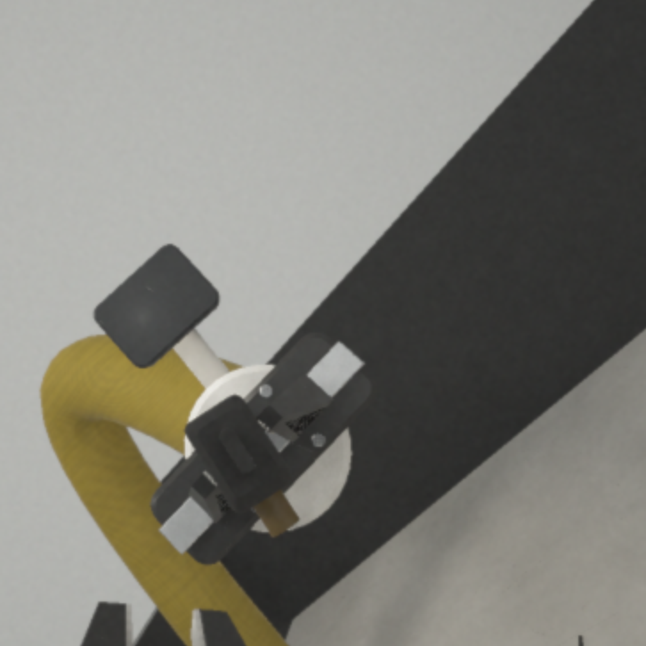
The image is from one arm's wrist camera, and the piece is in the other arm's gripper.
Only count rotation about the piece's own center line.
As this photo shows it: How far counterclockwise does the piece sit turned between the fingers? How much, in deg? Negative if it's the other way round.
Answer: -13
